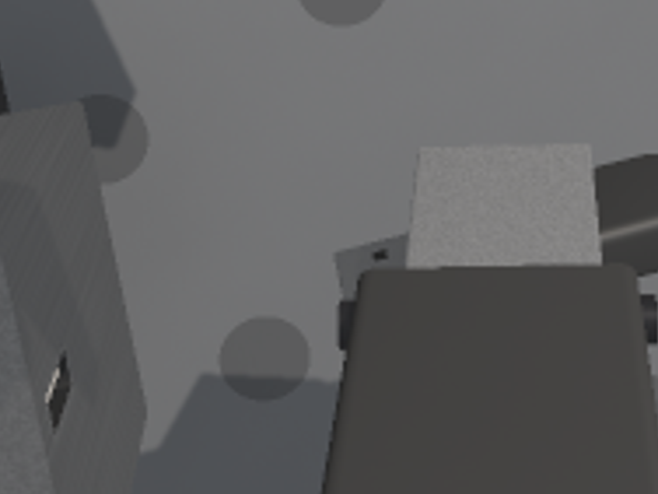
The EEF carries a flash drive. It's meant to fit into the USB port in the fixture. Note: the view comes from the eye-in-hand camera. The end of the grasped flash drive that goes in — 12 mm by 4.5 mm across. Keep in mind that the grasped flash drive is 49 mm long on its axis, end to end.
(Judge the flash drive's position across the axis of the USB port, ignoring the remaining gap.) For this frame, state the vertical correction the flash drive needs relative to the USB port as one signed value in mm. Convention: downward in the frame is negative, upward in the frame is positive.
-5 mm

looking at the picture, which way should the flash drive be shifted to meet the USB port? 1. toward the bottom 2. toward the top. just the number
1

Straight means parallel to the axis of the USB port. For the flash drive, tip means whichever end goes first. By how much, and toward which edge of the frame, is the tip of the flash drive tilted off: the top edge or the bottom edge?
4.0° toward the bottom edge

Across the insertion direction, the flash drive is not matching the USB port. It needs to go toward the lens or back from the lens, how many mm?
Toward the lens, 3 mm.
